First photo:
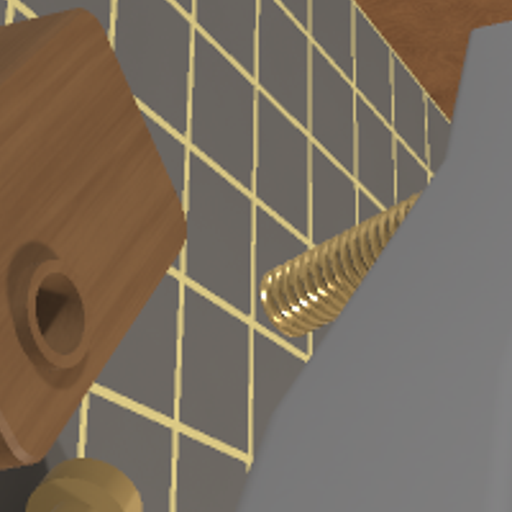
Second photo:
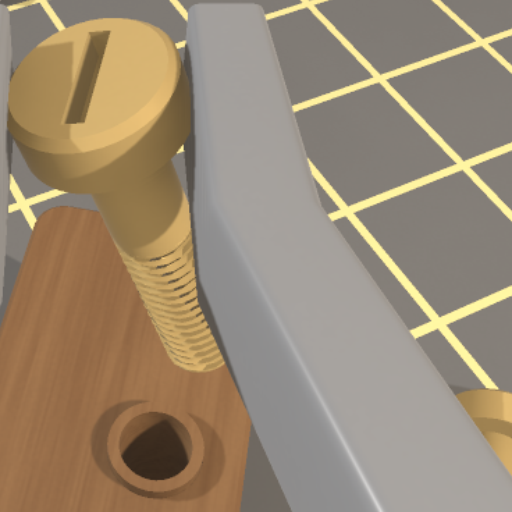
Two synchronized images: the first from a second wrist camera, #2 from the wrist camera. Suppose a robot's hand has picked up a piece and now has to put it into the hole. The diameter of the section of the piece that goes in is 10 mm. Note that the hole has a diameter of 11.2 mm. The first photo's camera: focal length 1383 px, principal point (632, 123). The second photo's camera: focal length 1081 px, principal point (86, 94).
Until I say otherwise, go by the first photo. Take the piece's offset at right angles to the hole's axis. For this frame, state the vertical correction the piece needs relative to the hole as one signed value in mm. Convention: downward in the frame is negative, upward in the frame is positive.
+4.5 mm
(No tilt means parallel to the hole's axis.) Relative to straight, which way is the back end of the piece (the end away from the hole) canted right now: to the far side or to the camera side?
Camera side
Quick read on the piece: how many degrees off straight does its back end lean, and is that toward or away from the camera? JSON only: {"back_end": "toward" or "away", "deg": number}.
{"back_end": "toward", "deg": 12}
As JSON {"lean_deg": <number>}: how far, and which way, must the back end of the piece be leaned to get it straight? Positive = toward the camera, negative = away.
{"lean_deg": -12}
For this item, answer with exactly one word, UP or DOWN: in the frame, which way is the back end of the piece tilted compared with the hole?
UP
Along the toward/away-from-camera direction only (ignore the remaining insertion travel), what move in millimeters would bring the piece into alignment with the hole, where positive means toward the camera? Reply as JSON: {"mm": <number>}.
{"mm": 2.2}
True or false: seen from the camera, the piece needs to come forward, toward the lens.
True
